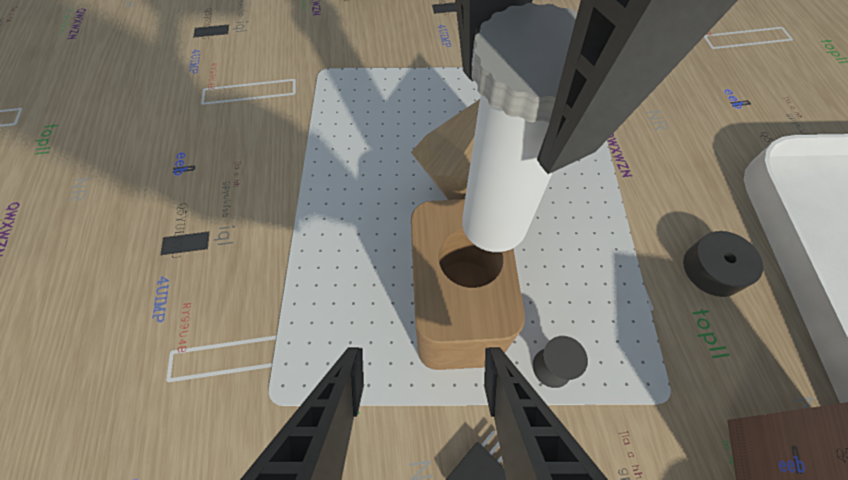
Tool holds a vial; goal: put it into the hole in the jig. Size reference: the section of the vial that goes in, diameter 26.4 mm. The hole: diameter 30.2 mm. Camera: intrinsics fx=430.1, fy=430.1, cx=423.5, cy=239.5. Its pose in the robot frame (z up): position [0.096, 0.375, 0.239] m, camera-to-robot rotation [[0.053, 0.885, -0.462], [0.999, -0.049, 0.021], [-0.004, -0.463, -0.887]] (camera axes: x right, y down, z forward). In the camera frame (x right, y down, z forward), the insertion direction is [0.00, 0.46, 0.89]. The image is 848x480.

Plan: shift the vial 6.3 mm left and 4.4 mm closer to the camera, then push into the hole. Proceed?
Yes. It's already straight, so go ahead.
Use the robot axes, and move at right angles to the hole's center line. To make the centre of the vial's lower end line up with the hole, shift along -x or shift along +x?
+x
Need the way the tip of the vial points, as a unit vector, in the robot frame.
[0.00, 0.00, -1.00]
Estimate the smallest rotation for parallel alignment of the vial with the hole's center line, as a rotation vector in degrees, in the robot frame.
[0, 0, 0]
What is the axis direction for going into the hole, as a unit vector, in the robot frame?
[0.00, 0.00, -1.00]
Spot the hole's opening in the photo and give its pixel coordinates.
(470, 257)
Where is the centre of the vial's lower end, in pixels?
(494, 223)
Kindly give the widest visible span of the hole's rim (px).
65
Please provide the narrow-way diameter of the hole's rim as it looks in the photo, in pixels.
58
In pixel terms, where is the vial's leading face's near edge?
(488, 248)
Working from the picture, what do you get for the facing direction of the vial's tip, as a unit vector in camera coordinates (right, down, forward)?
[0.00, 0.46, 0.89]
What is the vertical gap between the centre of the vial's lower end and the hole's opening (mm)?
27.1
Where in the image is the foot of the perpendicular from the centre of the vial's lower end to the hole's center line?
(477, 229)
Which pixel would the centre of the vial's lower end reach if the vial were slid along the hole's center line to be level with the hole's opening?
(486, 252)
